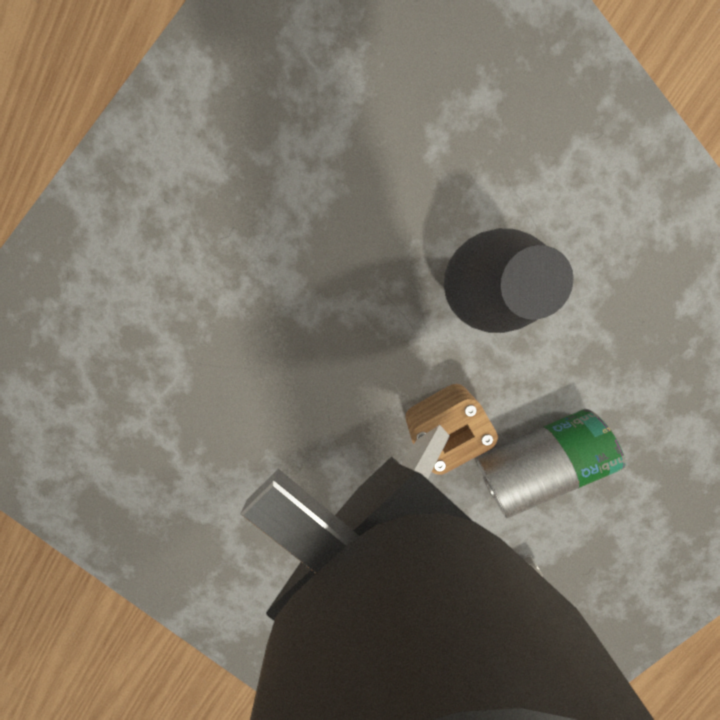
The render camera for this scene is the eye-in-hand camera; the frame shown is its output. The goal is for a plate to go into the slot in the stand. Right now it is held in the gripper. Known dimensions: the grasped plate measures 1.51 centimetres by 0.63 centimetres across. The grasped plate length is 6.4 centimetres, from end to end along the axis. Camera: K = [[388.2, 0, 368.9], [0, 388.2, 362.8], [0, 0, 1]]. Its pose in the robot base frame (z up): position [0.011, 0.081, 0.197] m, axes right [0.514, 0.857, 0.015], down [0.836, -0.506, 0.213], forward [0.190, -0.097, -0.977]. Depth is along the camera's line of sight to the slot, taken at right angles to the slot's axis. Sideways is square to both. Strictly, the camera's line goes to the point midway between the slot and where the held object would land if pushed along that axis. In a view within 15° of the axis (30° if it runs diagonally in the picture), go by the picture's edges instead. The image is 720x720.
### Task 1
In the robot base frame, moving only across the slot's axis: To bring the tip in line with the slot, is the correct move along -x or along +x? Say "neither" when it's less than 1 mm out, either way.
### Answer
+x
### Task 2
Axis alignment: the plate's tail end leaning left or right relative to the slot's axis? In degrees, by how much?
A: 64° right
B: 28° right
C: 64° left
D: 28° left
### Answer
D
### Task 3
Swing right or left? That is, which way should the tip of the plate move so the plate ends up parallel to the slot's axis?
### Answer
Left
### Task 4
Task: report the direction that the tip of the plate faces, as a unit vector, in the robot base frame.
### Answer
[0.07, 0.47, -0.88]
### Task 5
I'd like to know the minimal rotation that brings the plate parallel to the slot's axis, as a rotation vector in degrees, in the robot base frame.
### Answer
[-28, 4, 0]
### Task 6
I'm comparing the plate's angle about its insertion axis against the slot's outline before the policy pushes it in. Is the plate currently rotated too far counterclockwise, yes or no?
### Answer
Yes.
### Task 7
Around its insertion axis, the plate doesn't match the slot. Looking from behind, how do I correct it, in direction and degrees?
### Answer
Clockwise by 14°
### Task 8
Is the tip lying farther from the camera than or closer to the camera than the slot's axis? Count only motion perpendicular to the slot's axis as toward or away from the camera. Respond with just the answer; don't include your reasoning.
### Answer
Closer
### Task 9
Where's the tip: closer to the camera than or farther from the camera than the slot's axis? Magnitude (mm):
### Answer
8 mm closer
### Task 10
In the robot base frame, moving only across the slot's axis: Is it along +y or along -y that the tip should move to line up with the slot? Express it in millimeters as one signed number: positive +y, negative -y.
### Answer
9
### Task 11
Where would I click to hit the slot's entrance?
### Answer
[456, 438]
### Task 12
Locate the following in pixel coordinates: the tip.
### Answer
[432, 437]
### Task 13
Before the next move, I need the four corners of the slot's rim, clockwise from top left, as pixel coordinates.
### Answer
[436, 440], [467, 423], [475, 437], [444, 453]
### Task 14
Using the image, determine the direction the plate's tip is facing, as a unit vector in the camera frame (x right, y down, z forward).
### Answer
[0.43, -0.37, 0.83]
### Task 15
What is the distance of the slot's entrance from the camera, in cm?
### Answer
19.0 cm
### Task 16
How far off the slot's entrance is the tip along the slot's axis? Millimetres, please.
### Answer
6 mm
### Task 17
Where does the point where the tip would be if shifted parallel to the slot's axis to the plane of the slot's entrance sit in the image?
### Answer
[430, 432]
